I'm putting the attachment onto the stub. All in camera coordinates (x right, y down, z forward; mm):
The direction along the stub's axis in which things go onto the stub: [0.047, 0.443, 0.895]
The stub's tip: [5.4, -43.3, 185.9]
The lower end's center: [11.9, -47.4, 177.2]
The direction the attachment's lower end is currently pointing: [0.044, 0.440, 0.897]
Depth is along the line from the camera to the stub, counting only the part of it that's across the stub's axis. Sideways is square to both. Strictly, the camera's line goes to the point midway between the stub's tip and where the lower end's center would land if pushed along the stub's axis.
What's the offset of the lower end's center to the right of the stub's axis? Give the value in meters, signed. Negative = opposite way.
+0.0070
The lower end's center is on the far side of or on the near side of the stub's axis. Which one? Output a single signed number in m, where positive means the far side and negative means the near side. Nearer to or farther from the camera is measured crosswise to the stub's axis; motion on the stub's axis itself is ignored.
-0.0001
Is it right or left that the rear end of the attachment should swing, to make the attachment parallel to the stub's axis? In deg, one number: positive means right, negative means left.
0
